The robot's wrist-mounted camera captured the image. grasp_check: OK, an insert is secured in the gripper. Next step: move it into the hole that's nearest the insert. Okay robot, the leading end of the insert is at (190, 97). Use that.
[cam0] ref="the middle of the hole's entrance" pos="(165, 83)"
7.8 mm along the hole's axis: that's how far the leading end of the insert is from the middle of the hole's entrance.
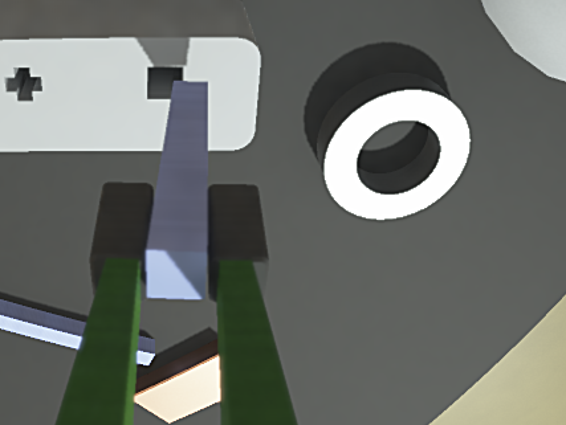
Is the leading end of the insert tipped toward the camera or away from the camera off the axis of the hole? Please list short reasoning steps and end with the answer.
Leading end at (190, 97)
50 mm back along its center line: (180, 222)
If it were straight, that would be at (204, 264)
The difference has a component of 39.2 px toward the camera
At about 5.21 px/mm, that's 39.2 / 5.21 = 7.5 mm
Its back end leans asin(7.5 / 50) = 9° that way, so its leading end points away from the camera
So: Away
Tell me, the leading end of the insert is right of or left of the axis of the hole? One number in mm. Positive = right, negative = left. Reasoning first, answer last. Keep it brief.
Leading end at (190, 97), hole at (165, 83)
Gap along the axis ≈ 7.8 mm
Pushed straight in, it lands at (189, 80)
Its miss has a component of 24.0 px right
Scale that way ≈ 4.54 px/mm
Offset = 24.0 / 4.54 = 5.3 mm
So: 5.3
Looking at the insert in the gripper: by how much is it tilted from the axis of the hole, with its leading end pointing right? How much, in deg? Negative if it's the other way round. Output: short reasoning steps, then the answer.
Leading end at (190, 97)
50 mm back along its center line: (180, 222)
If it were straight, that would be at (204, 264)
The difference has a component of 22.5 px left
At about 7.06 px/mm, that's 22.5 / 7.06 = 3.2 mm
Its back end leans asin(3.2 / 50) = 4° that way, so its leading end points right
So: 4
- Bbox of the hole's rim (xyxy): [146, 66, 183, 99]
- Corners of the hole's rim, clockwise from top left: (146, 67), (183, 66), (183, 99), (147, 99)
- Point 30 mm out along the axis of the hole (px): (166, 160)
